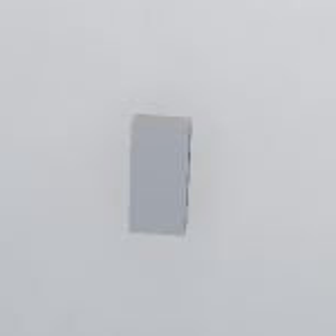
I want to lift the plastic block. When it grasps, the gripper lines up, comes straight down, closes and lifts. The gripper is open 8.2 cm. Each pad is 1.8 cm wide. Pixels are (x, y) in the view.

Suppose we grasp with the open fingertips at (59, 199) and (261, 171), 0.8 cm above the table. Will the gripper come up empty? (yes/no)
no
